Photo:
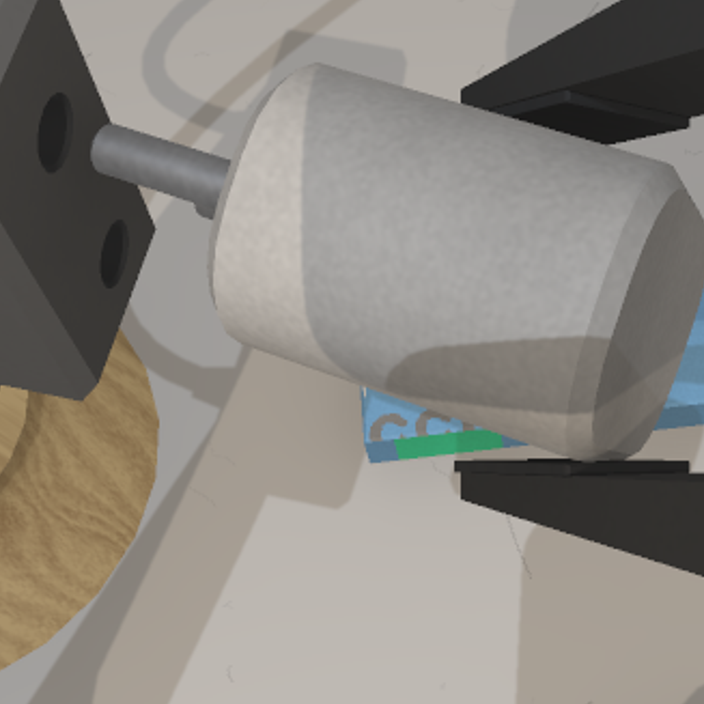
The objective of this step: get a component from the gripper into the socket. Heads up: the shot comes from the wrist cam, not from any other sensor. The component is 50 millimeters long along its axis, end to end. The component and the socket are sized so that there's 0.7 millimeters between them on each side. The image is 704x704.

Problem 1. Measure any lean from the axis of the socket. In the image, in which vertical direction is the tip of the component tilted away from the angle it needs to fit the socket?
Up
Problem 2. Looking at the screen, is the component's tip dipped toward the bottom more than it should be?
No
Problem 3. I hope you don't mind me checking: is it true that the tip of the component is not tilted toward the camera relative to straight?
Yes
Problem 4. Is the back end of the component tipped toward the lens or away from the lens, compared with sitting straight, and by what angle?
Toward the lens, 11°
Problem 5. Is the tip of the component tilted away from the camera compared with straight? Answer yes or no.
yes
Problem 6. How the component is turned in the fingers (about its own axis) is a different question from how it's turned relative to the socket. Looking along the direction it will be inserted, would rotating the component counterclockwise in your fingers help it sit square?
Yes
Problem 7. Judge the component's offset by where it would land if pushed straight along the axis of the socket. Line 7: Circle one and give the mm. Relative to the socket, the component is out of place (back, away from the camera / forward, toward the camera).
Back, away from the camera, 9.5 mm
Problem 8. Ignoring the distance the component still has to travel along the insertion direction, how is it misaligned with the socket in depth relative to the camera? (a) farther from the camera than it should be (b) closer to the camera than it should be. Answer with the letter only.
a
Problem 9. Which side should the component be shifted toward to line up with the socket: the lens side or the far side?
the lens side
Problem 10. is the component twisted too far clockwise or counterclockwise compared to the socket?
counterclockwise
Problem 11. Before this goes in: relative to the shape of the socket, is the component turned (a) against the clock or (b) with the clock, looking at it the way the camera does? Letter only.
a
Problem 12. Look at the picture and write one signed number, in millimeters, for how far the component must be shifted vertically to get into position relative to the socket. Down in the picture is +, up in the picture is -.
+3.4 mm
